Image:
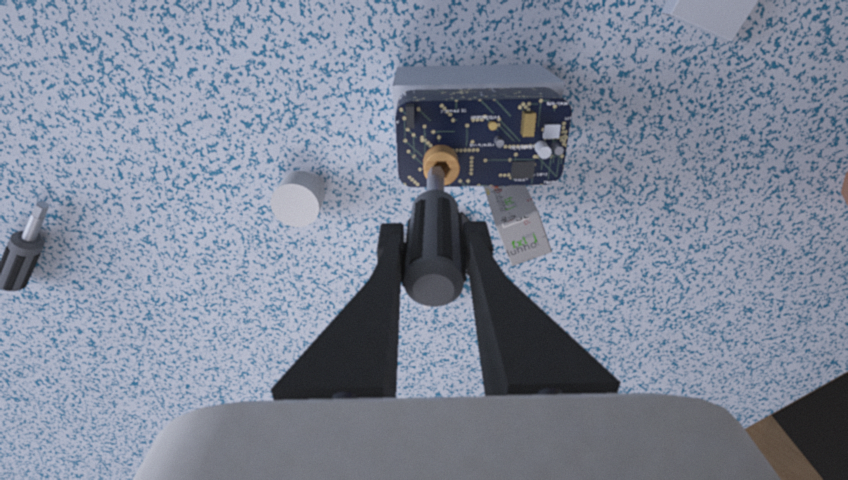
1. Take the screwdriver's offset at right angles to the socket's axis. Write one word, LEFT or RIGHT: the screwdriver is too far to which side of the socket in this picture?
LEFT
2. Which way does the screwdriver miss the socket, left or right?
left
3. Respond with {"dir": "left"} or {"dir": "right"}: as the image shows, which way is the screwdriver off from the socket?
{"dir": "left"}
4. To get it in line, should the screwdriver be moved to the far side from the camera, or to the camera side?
To the camera side, 1.1 mm.
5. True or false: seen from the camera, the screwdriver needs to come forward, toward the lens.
True
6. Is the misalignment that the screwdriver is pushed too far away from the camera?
Yes
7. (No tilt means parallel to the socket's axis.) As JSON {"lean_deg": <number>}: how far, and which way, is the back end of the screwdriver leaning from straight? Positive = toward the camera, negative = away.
{"lean_deg": -3}
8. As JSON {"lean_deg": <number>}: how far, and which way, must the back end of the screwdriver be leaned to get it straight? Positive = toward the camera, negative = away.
{"lean_deg": 3}
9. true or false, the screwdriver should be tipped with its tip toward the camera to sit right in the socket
false
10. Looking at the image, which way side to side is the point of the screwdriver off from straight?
Right
